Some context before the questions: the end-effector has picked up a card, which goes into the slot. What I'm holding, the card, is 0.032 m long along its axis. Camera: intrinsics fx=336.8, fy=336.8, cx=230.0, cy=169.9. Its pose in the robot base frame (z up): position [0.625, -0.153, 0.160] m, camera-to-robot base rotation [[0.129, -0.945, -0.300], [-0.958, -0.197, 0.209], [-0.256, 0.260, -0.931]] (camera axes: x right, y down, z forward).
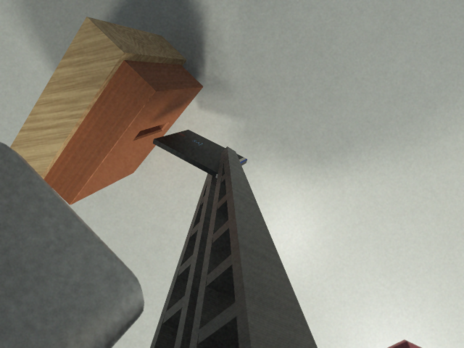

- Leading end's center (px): (171, 135)
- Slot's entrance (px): (152, 131)
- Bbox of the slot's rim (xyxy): [134, 123, 168, 139]
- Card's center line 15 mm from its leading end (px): (199, 150)
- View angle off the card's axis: 59°
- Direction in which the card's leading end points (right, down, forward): [-0.84, -0.44, 0.33]
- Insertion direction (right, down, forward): [-0.72, -0.70, 0.00]
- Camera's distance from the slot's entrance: 15.4 cm
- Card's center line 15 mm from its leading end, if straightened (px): (196, 160)
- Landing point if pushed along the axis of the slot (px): (156, 121)
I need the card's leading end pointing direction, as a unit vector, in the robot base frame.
[0.21, 0.96, -0.20]
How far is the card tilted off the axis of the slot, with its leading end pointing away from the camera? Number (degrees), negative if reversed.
20
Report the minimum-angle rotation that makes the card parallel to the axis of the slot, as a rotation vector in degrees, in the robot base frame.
[10, -7, -22]
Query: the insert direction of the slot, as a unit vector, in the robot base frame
[0.56, 0.83, 0.00]
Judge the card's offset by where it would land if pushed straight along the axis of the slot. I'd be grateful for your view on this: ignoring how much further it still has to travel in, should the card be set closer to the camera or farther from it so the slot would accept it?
farther
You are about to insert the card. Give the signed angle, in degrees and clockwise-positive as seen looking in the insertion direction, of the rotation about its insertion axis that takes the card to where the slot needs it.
+8°
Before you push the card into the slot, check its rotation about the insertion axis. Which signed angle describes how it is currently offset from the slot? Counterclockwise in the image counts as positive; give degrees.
+8°
